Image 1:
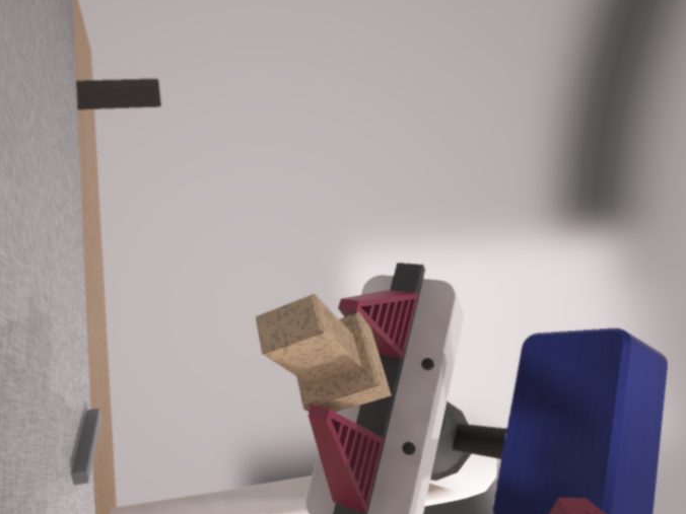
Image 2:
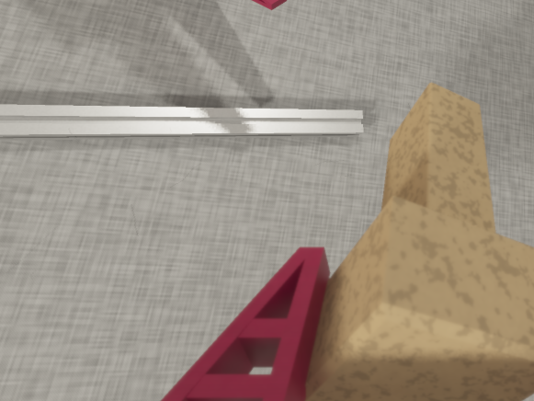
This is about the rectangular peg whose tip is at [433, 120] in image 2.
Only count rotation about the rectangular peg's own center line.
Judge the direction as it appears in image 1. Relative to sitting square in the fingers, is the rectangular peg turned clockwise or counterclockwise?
counterclockwise
